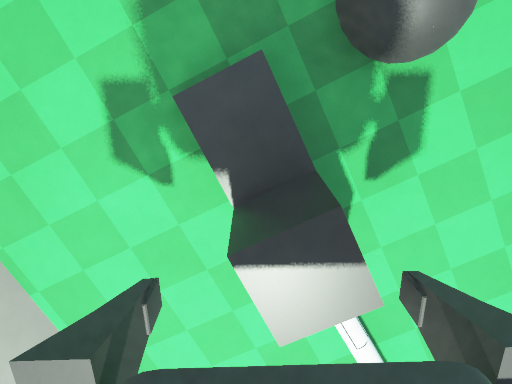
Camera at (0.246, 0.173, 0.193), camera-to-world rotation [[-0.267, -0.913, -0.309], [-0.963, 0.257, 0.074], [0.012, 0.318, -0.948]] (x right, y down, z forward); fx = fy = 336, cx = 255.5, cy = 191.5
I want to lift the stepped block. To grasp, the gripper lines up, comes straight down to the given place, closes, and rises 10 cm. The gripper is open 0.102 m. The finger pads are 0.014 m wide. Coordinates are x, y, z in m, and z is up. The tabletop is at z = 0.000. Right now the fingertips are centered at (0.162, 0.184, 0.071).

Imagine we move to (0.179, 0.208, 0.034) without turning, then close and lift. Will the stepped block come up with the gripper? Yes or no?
No

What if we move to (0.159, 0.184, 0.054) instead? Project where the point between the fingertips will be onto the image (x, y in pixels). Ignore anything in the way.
(278, 271)

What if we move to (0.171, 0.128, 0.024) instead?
(370, 197)

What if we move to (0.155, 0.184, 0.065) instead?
(283, 292)

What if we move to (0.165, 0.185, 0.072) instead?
(275, 283)

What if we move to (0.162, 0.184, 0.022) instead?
(273, 237)

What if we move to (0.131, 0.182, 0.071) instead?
(300, 342)

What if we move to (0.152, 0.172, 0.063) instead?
(310, 288)

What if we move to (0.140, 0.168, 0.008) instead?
(305, 250)
